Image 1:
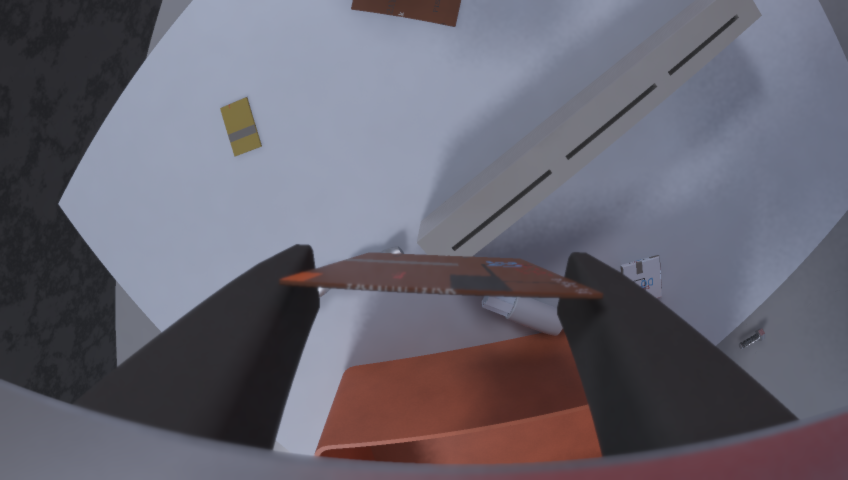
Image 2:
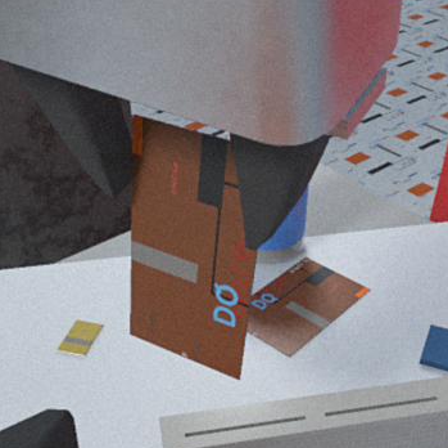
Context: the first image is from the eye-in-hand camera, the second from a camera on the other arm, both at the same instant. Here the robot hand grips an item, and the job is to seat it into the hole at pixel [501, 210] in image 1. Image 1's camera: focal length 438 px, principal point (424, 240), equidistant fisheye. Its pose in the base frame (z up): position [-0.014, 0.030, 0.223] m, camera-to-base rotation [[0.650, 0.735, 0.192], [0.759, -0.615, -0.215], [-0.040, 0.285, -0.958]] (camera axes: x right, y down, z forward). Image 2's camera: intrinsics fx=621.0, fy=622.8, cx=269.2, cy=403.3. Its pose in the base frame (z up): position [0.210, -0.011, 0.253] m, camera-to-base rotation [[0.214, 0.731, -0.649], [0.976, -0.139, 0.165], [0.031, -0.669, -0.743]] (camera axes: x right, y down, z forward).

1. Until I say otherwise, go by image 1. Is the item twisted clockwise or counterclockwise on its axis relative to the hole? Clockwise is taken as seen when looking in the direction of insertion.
Clockwise
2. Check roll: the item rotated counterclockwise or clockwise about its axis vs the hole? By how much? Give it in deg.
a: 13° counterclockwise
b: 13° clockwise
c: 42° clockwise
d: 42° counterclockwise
c
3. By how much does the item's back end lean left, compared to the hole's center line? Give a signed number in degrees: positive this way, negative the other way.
1
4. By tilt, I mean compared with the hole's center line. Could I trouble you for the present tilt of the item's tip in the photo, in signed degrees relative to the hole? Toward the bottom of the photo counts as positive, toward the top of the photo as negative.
+15°
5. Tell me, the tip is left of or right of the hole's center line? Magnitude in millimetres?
Left, 24.9 mm
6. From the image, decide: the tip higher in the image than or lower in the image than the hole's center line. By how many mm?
Lower, 8.5 mm
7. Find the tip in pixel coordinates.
(444, 256)
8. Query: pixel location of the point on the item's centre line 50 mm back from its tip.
(443, 270)
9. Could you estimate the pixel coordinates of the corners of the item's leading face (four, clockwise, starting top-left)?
(373, 252), (516, 258), (516, 260), (373, 254)
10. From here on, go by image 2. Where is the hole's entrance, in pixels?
(246, 426)
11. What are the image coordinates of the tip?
(183, 356)
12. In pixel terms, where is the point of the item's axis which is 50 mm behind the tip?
(191, 237)
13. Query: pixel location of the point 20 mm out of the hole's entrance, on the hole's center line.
(246, 396)
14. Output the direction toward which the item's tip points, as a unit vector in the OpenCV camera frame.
[-0.14, 0.82, 0.56]
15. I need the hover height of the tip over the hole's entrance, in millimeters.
38.0 mm
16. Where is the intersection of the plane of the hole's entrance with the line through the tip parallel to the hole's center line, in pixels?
(189, 417)
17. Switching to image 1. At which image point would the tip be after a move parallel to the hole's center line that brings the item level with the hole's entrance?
(444, 228)
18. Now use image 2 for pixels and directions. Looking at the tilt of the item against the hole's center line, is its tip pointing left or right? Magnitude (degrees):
Left, 7°
